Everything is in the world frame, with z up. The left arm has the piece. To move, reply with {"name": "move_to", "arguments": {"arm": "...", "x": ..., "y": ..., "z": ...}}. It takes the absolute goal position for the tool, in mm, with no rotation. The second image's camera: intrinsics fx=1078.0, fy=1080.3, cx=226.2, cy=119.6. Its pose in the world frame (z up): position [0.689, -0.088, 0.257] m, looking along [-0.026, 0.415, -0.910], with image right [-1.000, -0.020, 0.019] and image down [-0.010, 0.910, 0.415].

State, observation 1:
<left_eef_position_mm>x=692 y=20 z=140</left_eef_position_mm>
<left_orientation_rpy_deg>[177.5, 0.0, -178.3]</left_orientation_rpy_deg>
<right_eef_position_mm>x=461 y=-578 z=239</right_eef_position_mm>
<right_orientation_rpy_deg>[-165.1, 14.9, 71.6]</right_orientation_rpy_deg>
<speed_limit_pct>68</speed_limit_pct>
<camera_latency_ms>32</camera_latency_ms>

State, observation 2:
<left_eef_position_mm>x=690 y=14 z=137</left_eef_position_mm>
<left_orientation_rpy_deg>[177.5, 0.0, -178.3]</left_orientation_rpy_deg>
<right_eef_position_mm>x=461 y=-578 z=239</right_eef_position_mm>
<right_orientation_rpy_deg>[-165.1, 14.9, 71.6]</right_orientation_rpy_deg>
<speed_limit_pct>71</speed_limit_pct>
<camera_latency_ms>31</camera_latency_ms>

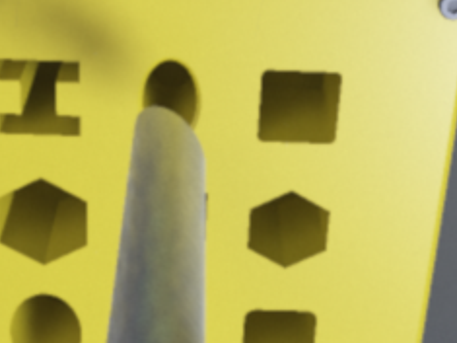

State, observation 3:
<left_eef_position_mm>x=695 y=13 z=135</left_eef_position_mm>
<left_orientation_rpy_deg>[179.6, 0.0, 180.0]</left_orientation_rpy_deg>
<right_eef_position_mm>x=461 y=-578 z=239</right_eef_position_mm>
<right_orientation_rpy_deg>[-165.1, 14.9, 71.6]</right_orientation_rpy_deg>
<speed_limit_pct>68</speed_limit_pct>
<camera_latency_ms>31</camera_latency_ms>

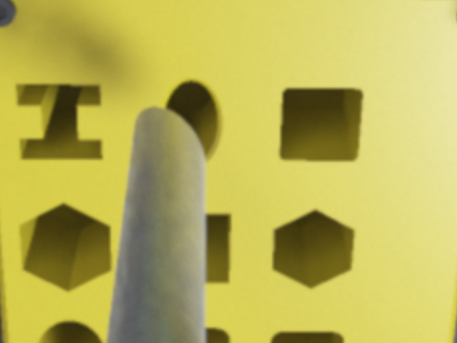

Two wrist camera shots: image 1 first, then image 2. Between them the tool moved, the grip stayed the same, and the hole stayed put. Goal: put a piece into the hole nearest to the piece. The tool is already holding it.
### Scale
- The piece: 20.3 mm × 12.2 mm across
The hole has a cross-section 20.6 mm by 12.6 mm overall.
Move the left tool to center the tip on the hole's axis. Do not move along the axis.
{"name": "move_to", "arguments": {"arm": "left", "x": 691, "y": 19, "z": 135}}
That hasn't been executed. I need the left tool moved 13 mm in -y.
{"name": "move_to", "arguments": {"arm": "left", "x": 695, "y": 0, "z": 135}}
